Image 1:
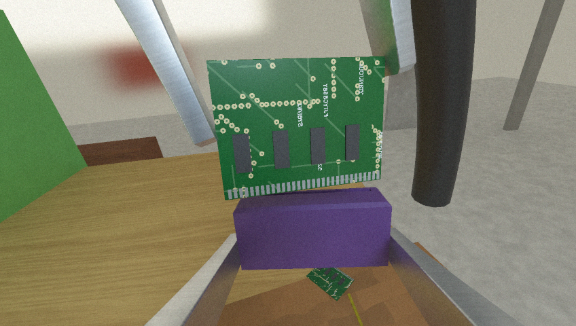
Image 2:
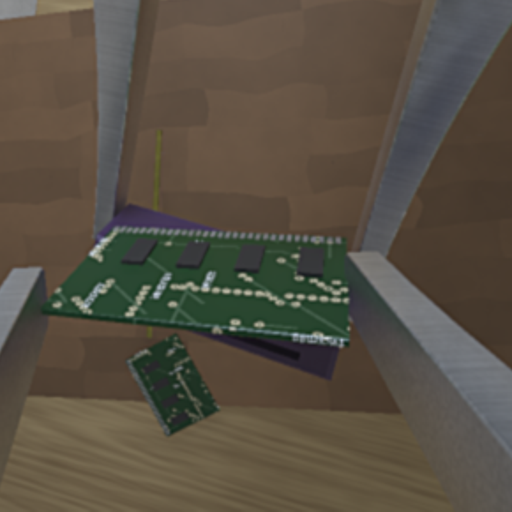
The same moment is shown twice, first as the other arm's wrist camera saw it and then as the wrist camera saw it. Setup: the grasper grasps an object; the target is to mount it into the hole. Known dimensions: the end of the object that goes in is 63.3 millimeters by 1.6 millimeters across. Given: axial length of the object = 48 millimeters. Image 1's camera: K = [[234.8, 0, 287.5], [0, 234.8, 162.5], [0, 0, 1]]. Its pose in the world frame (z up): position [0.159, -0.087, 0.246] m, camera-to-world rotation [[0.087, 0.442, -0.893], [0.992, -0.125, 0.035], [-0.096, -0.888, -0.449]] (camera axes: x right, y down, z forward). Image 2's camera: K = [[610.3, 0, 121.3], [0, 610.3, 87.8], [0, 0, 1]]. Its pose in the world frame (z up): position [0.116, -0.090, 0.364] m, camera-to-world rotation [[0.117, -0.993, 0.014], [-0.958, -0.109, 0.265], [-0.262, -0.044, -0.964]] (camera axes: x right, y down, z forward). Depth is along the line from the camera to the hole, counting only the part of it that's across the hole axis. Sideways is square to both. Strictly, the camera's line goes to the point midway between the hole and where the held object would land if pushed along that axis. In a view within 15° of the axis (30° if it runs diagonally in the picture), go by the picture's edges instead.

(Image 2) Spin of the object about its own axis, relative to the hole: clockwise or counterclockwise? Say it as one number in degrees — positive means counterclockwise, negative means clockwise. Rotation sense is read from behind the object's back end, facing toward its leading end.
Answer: +15.0
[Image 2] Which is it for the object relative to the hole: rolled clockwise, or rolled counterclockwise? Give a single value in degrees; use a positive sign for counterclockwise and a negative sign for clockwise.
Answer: +15.0
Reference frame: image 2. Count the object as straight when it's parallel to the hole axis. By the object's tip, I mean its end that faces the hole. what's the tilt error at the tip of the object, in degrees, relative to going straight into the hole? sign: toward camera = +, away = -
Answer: +3.2°
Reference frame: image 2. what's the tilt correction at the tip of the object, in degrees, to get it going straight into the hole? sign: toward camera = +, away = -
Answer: -3.2°
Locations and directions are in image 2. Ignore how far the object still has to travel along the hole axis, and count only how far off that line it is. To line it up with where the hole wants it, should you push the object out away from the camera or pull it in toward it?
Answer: Push out
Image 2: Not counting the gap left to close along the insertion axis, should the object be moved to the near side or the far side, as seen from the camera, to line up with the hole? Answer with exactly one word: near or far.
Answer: far
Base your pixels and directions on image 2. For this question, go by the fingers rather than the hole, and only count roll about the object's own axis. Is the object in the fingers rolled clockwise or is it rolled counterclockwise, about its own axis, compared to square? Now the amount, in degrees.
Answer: counterclockwise, 0.4 deg
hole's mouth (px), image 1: x=313, y=192
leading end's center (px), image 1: x=307, y=188
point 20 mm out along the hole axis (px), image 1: x=311, y=158
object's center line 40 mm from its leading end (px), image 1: x=303, y=82
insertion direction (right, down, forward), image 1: [0.07, 0.95, 0.30]
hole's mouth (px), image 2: x=195, y=321
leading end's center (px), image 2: x=223, y=234
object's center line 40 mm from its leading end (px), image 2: x=189, y=307
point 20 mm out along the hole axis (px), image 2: x=181, y=354
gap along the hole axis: 19 mm
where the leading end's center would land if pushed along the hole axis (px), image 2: x=233, y=212
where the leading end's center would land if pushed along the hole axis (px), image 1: x=309, y=230
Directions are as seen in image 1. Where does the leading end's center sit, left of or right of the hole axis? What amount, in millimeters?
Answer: left, 3 mm
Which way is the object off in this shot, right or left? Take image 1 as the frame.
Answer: It's off to the left.
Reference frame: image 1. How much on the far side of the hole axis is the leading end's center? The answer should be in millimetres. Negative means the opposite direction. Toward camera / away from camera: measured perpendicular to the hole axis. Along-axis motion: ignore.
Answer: -38
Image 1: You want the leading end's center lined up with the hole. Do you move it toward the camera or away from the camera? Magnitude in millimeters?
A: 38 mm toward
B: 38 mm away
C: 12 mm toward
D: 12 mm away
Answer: B
